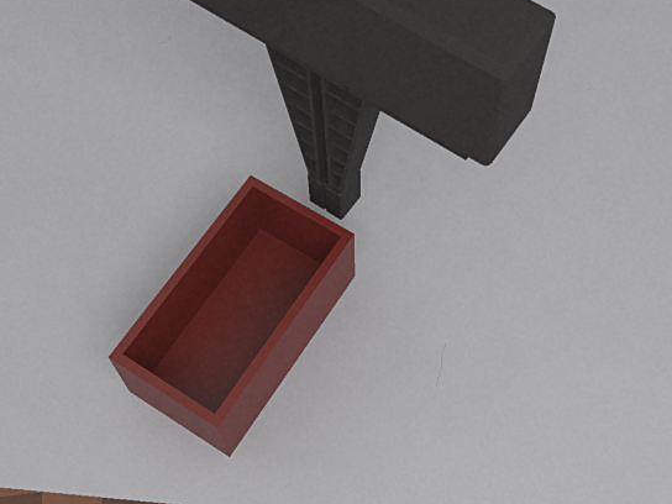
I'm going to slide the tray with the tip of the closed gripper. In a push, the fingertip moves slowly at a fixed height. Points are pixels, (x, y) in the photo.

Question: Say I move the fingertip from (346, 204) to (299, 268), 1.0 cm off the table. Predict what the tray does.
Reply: It slides along with almost no turn.
